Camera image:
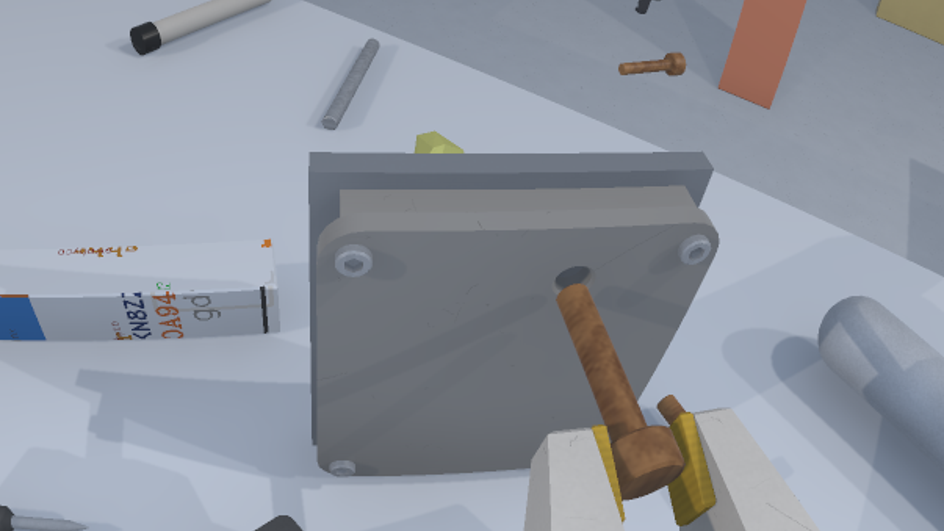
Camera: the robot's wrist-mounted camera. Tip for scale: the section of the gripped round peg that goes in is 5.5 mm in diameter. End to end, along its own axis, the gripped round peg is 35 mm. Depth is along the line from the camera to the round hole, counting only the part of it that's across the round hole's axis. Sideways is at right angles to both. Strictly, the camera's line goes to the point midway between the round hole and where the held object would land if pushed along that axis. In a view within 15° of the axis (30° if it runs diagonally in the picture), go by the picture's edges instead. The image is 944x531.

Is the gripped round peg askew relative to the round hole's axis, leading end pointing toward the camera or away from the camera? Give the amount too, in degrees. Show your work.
If it were straight, the gripped round peg would be seen about 52° from end-on
It's seen about 56° from end-on
Its rear end leans 56 - 52 = 4° away from the camera, so its leading end points toward the camera
So: 4 degrees toward

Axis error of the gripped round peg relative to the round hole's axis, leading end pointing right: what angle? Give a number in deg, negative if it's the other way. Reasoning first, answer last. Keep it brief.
Leading end at (571, 293)
30 mm back along its center line: (637, 454)
If it were straight, that would be at (619, 455)
The difference has a component of 17.5 px right
At about 7.36 px/mm, that's 17.5 / 7.36 = 2.4 mm
Its rear end leans asin(2.4 / 30) = 5° that way, so its leading end points left
So: -5

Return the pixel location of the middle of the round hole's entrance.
(574, 281)

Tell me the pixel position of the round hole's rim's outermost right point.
(592, 275)

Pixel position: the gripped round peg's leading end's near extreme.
(568, 284)

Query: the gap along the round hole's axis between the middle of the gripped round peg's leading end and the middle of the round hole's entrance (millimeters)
2.1

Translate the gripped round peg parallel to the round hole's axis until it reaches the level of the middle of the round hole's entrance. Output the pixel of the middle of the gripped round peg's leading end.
(568, 284)

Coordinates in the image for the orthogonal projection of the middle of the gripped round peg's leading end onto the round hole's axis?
(577, 291)
